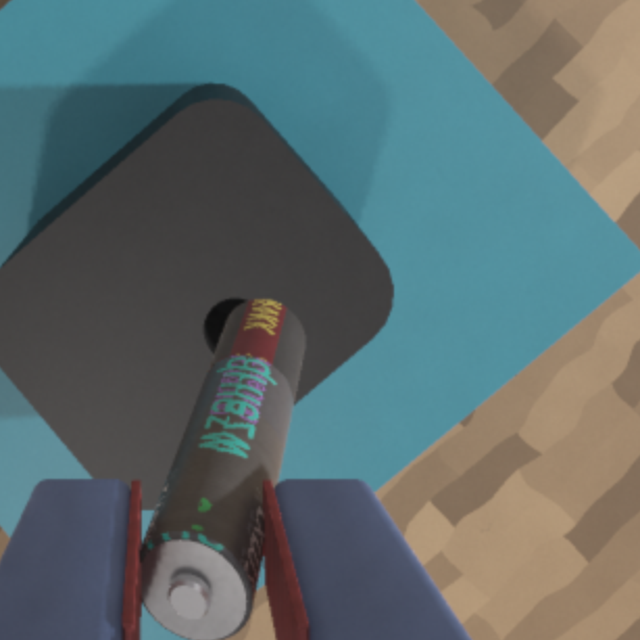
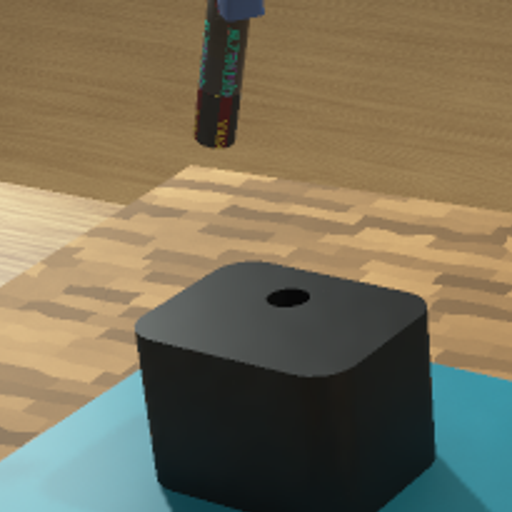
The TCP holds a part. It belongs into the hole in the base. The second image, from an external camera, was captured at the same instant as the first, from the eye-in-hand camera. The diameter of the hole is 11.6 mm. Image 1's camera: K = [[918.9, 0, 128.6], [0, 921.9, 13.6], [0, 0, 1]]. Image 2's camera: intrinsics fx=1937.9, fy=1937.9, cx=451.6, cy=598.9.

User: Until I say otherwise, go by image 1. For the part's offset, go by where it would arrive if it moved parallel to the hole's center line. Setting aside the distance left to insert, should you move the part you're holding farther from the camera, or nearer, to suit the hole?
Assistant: Farther
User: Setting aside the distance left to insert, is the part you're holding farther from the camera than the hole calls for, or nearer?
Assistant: Nearer
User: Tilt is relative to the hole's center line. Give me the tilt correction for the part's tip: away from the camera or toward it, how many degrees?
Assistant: Away from the camera, 8°
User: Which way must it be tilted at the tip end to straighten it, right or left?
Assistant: left
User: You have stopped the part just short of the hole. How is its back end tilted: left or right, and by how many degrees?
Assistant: Left, 13°
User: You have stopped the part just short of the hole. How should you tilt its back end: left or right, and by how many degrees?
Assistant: Right, 13°
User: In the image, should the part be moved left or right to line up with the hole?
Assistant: Left
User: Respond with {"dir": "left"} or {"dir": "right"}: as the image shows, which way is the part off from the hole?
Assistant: {"dir": "right"}
